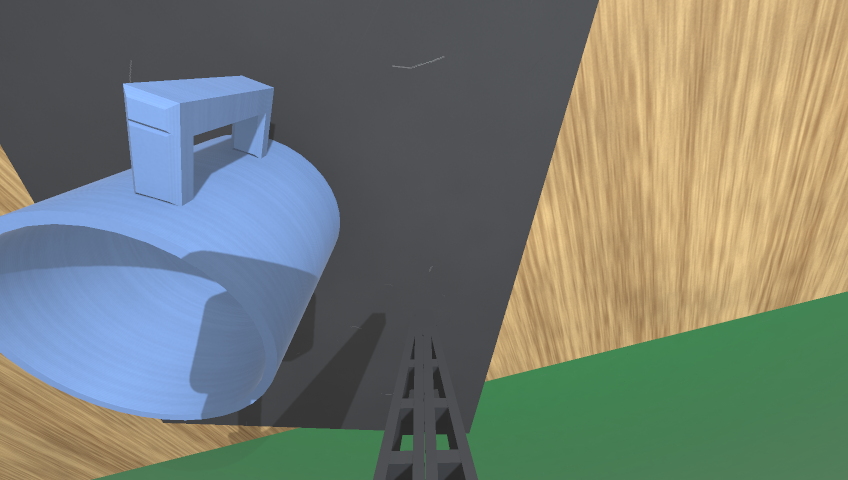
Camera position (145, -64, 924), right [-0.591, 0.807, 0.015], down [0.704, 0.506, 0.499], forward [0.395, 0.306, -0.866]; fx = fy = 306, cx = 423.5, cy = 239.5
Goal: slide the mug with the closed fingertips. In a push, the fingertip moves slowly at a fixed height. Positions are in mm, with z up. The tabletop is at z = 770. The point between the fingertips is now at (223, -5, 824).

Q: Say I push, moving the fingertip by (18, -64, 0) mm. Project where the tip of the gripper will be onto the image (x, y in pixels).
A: (266, 275)

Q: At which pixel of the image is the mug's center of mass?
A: (226, 238)

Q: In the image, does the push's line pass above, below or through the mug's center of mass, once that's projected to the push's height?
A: Through it

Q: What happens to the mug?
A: It slides along with almost no turn.

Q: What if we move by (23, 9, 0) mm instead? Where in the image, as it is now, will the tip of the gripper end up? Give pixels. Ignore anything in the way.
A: (409, 353)

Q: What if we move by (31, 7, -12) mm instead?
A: (398, 341)

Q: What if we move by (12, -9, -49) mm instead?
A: (396, 263)

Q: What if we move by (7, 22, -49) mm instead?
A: (444, 281)

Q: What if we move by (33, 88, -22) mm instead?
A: (503, 383)

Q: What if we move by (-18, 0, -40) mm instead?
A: (441, 243)

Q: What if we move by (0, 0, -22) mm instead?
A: (422, 285)
